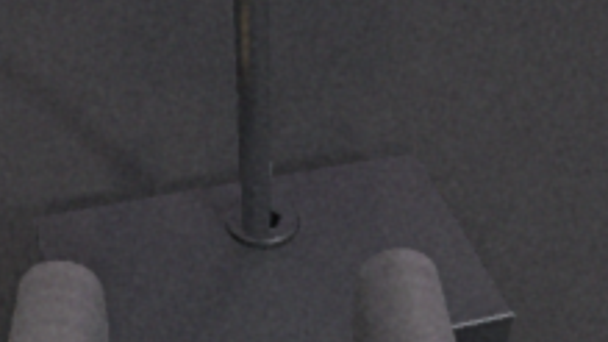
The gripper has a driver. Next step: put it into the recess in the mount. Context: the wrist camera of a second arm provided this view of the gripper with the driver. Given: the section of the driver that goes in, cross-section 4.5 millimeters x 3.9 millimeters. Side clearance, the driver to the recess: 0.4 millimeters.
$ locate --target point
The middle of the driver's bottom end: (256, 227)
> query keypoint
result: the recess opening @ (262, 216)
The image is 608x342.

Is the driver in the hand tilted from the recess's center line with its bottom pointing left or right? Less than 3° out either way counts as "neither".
neither
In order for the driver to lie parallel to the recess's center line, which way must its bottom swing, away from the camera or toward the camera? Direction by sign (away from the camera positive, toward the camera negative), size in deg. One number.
-1
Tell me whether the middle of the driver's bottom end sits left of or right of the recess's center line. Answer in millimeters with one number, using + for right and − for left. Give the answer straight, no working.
-0.9
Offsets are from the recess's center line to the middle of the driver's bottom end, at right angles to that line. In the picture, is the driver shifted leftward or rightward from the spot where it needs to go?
It's shifted leftward.
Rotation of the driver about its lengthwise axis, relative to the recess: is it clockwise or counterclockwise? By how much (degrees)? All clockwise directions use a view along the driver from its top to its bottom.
Hard to tell from this view: somewhere between 11° clockwise and 21° counterclockwise. A closer look or another angle would help.
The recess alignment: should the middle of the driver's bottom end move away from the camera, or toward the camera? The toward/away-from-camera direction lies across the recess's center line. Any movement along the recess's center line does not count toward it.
away
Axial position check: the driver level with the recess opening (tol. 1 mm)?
yes
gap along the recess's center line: 0.2 mm
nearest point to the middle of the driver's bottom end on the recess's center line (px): (262, 215)
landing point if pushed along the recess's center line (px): (256, 228)
